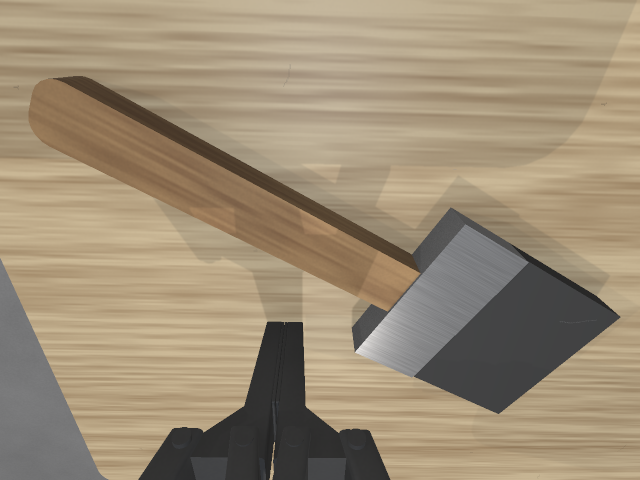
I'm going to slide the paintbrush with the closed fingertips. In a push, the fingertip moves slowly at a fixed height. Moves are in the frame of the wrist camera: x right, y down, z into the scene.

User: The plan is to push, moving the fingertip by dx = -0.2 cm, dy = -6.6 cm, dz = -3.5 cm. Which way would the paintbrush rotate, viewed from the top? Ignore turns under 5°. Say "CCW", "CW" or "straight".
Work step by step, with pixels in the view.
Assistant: The push goes from (285, 340) to (264, 134).
In the view, it goes mostly up.
The center of mass is at (403, 284). Projected to the push's height, it's at (405, 289).
The push's line passes left of the center of mass.
Pushing up, left of the center of mass, turns it clockwise.
Answer: CW
